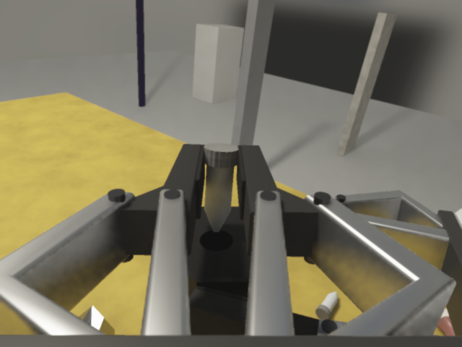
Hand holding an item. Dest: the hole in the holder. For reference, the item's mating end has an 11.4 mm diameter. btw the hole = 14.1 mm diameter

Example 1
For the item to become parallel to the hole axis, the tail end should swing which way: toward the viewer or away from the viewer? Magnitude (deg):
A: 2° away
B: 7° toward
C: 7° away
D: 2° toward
B
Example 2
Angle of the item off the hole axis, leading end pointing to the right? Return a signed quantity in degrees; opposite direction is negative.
-3
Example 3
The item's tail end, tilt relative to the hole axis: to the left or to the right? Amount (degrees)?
3° right
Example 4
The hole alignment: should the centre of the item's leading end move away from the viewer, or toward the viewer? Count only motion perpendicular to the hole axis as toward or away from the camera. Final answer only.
Toward
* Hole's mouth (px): [216, 239]
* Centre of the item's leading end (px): [216, 230]
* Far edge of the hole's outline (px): [216, 229]
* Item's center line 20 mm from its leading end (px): [218, 188]
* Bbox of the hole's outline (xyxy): [199, 229, 233, 251]
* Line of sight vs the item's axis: 61°
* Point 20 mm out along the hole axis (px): [216, 199]
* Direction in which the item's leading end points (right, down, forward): [-0.07, 0.95, 0.31]
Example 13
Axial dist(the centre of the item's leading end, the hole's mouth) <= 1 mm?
Yes
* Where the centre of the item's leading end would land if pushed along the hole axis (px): [216, 231]
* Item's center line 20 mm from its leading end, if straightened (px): [216, 190]
